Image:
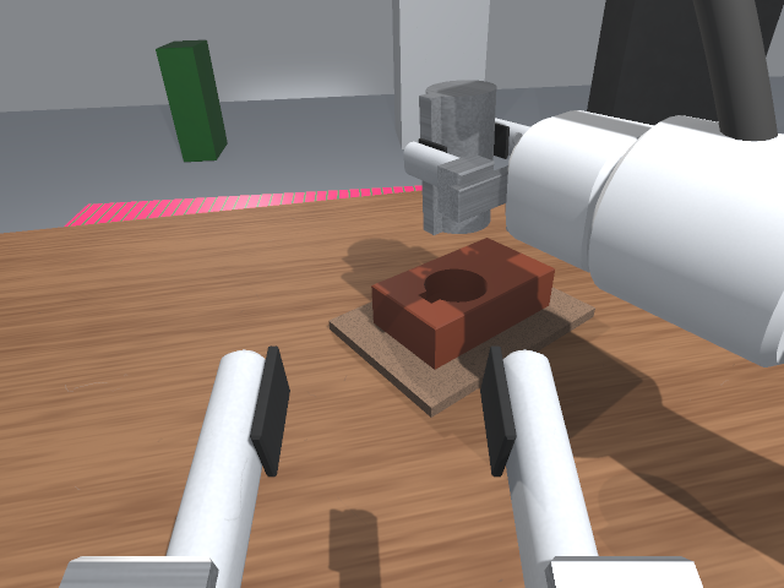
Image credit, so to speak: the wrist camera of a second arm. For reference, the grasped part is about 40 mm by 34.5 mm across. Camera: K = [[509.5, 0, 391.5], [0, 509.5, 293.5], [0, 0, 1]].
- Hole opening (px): [455, 284]
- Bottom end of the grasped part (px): [459, 219]
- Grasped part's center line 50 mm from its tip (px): [460, 131]
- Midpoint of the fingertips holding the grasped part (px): [451, 144]
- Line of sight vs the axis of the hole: 59 degrees
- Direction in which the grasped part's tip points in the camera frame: [0.07, 0.83, 0.56]
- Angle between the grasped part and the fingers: 90 degrees
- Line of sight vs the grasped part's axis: 64 degrees
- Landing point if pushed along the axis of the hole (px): [457, 271]
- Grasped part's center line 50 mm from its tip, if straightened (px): [463, 130]
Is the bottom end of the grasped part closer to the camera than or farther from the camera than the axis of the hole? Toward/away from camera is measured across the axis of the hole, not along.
Farther
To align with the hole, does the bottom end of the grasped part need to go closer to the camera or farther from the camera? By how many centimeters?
Closer, 1.53 cm
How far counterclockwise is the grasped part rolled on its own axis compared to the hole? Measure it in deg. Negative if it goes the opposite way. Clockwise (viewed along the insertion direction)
-2
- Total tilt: 3 degrees
